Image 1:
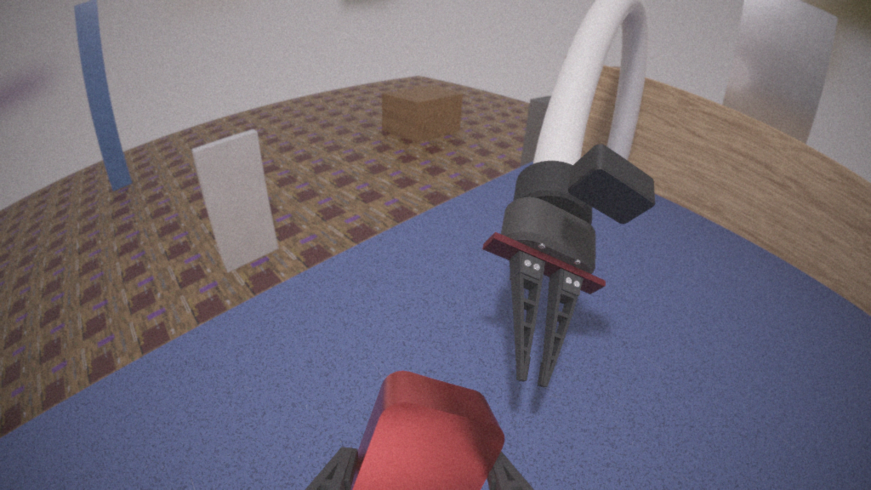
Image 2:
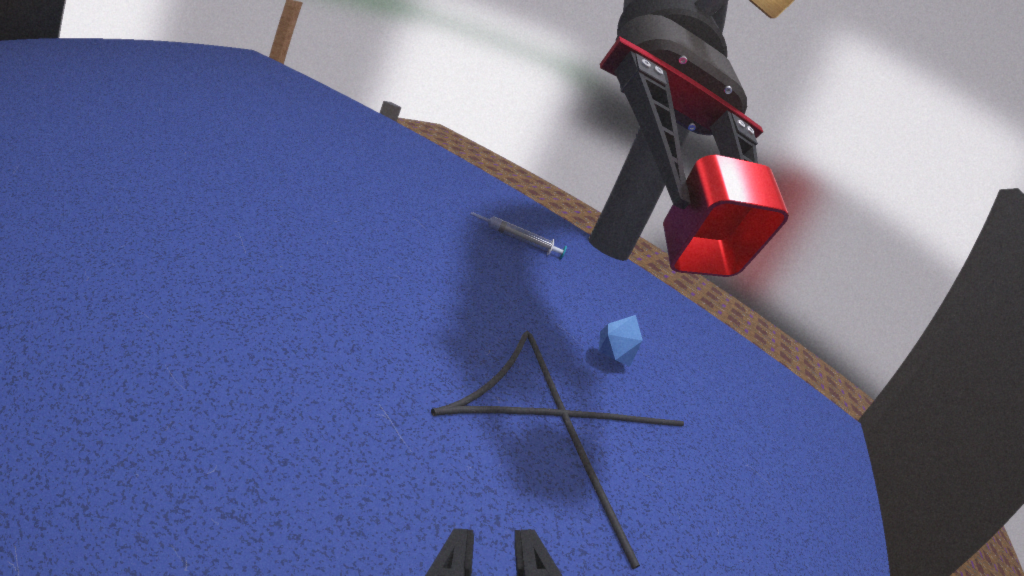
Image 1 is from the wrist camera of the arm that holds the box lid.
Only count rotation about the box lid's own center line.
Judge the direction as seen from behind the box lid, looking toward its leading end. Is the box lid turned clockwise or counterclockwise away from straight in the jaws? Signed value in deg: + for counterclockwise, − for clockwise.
-19

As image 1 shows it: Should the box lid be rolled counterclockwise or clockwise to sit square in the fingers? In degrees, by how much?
Counterclockwise, 19°
